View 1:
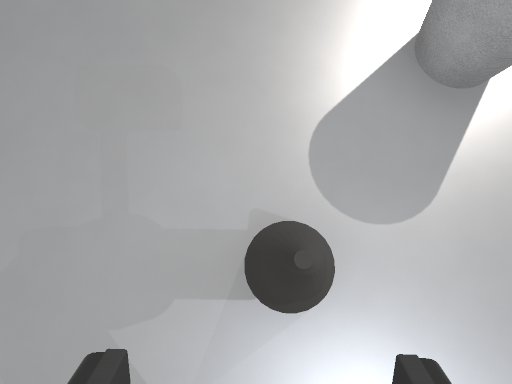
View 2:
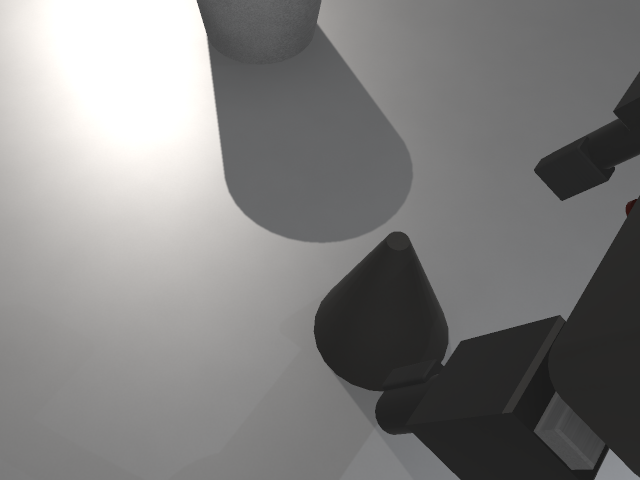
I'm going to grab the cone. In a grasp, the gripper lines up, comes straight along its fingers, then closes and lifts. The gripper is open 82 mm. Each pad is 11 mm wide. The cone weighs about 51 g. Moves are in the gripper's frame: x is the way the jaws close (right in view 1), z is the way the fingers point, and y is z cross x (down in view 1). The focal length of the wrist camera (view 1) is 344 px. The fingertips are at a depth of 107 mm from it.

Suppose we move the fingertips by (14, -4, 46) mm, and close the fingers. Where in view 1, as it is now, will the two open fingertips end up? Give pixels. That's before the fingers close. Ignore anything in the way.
(198, 281) and (386, 284)

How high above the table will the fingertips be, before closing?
57 mm

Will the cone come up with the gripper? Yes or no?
No

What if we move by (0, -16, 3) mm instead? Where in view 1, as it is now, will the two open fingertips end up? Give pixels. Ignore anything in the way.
(129, 314) and (395, 319)

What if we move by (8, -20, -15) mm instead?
(132, 347) and (456, 353)
